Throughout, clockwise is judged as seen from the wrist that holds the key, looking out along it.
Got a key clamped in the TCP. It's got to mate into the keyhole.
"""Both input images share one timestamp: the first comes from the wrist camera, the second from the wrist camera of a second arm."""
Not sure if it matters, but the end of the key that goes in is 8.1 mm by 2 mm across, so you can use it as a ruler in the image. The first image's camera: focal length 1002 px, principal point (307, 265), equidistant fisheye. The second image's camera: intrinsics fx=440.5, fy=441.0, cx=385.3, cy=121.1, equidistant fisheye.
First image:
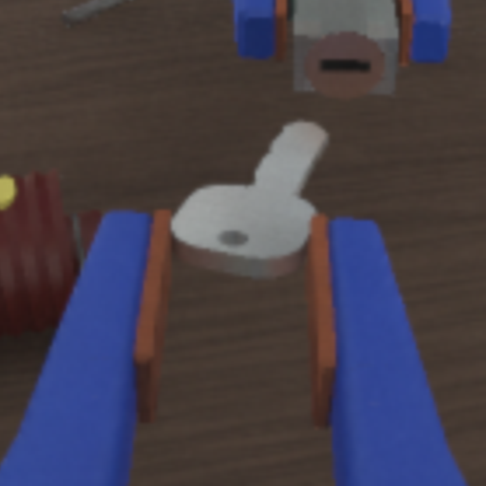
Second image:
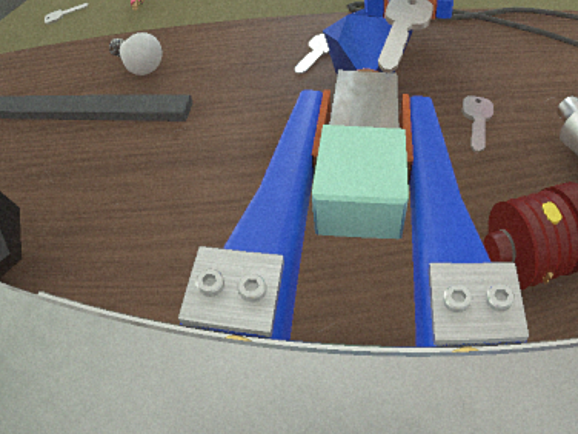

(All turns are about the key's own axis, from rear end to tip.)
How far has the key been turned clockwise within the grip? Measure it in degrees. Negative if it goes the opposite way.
+1
